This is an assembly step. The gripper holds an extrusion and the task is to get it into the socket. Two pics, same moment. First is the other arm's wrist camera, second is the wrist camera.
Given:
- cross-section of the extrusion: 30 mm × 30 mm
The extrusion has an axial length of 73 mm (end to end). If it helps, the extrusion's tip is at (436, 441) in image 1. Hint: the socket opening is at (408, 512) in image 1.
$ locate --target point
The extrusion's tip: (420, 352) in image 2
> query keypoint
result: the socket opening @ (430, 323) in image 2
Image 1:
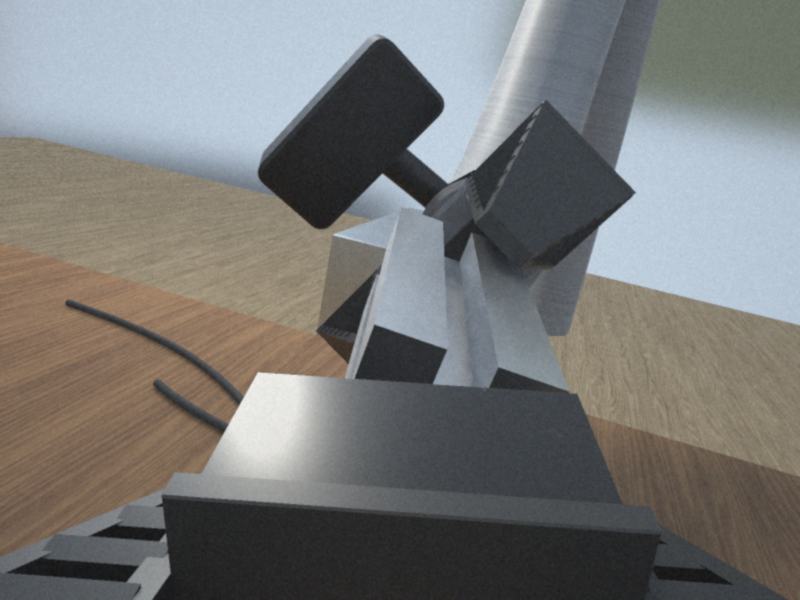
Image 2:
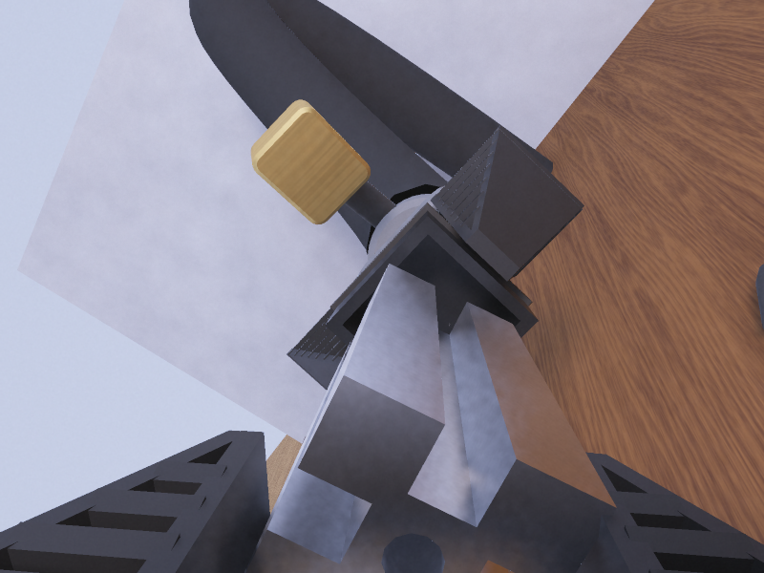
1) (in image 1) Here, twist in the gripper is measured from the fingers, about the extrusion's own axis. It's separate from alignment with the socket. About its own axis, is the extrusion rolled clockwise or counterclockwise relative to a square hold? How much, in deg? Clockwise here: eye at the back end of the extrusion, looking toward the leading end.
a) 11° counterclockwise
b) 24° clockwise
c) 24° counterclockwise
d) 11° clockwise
b
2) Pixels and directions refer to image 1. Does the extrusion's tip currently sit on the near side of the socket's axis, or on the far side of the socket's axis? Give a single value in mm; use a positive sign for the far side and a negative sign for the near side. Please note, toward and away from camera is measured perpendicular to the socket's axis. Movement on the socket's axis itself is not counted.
0
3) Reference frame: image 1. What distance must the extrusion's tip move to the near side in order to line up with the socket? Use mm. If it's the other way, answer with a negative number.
0
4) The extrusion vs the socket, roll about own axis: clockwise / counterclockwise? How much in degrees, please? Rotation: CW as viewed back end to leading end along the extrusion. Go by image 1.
17° counterclockwise
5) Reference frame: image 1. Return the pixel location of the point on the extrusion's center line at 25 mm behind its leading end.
(436, 365)
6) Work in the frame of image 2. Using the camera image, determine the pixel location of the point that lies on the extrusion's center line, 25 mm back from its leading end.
(418, 393)
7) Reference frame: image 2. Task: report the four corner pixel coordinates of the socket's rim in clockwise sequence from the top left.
(428, 234), (520, 321), (432, 407), (342, 324)
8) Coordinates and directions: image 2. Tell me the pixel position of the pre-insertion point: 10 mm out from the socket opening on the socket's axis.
(430, 333)
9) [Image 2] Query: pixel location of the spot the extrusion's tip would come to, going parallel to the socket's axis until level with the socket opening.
(420, 333)
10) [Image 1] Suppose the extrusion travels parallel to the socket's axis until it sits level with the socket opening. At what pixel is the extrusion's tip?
(436, 514)
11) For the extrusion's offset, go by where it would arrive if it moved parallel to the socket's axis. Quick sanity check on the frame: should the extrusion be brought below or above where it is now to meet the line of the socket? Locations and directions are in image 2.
Above
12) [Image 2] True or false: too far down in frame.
True
